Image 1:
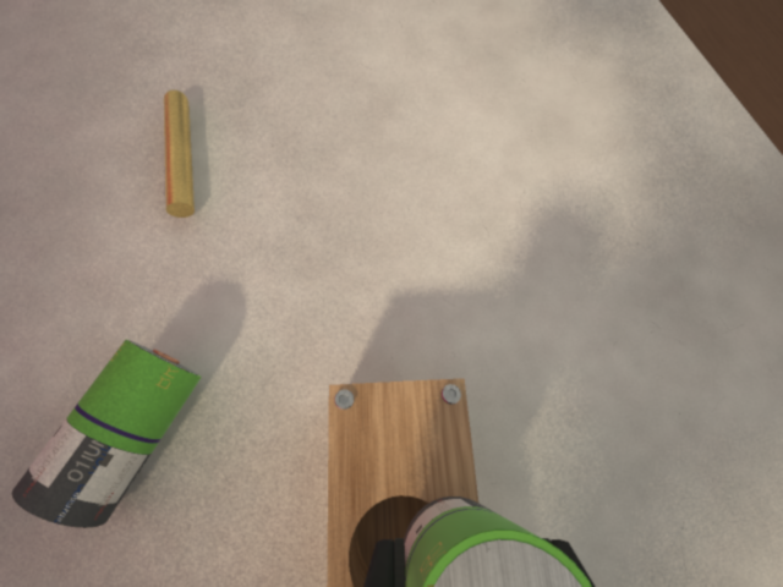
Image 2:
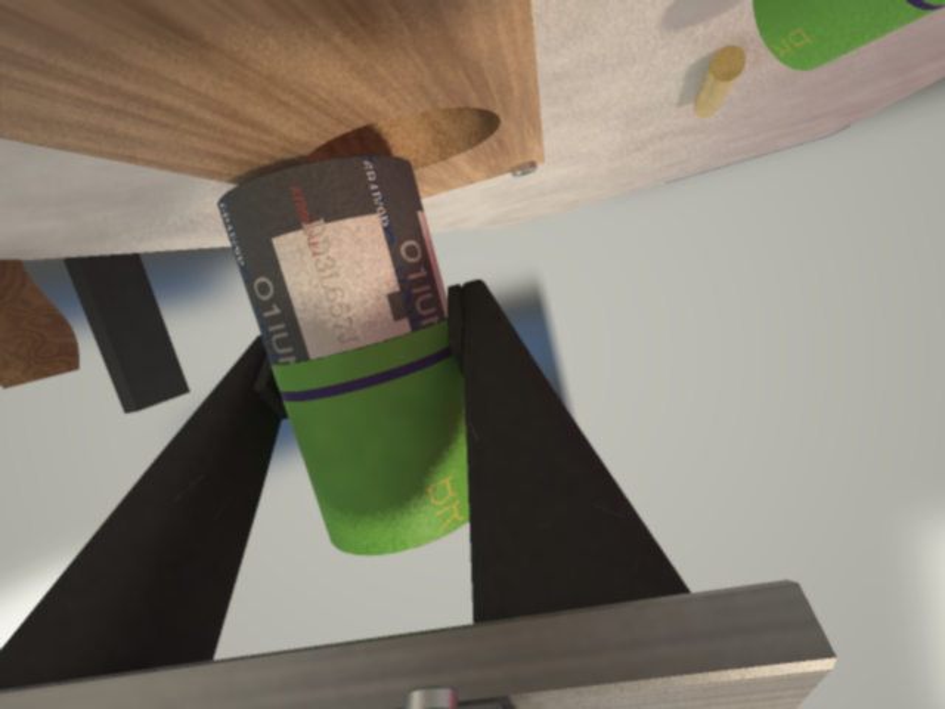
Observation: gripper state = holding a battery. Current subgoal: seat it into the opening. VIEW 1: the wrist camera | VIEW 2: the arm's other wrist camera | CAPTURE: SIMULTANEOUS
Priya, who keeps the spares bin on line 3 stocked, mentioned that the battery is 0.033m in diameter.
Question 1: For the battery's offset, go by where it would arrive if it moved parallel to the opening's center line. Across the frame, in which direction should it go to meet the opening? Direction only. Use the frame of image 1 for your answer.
left
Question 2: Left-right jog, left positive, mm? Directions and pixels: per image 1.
15.9 mm
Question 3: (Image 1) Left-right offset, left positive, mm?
-15.9 mm
